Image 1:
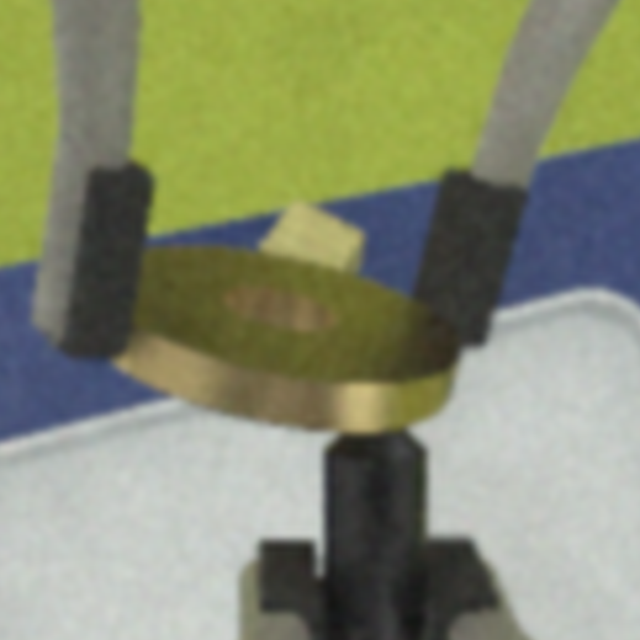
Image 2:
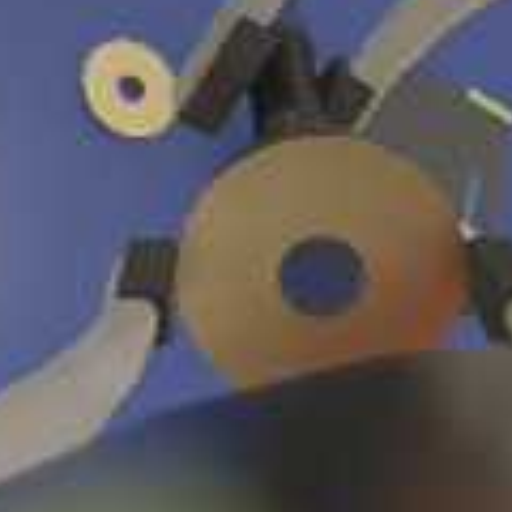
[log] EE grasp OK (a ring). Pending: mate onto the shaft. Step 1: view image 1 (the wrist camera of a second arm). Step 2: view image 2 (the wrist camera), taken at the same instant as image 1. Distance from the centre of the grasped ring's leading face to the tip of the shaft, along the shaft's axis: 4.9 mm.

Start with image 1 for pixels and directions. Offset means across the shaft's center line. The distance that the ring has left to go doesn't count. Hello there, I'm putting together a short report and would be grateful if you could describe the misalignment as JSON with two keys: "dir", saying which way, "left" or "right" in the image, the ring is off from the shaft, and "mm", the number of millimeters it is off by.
{"dir": "left", "mm": 9}
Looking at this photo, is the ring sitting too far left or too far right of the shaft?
It's sitting too far left.
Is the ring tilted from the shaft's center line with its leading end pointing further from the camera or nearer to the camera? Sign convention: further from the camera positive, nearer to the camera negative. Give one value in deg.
12
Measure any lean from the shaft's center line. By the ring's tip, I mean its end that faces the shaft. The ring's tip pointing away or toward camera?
away
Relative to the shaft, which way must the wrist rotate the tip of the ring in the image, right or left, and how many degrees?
Right, 12 degrees
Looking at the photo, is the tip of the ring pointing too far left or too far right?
It's pointing too far left.
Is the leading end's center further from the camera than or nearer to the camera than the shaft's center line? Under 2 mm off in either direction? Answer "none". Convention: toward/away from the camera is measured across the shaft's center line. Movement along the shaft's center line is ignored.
further
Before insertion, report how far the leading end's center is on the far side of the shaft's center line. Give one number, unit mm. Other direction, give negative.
9
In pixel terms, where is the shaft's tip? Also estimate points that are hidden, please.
(375, 426)
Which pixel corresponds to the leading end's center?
(270, 354)
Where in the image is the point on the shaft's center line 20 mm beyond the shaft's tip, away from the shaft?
(378, 186)
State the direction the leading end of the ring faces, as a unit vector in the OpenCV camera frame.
[-0.18, 0.88, 0.44]
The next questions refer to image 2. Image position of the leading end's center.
(318, 263)
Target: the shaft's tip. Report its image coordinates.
(296, 151)
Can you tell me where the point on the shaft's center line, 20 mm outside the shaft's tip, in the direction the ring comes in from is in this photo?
(317, 252)
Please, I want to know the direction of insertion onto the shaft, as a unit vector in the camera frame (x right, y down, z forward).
[-0.05, -0.56, 0.83]
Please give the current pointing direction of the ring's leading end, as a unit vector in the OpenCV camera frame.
[0.01, -0.31, 0.95]
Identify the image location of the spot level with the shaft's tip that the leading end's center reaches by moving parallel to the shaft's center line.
(313, 240)
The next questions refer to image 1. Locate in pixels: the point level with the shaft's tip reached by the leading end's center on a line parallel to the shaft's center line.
(270, 408)
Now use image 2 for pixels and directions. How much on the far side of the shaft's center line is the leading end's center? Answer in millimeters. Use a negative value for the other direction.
13
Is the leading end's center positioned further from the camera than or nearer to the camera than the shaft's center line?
further
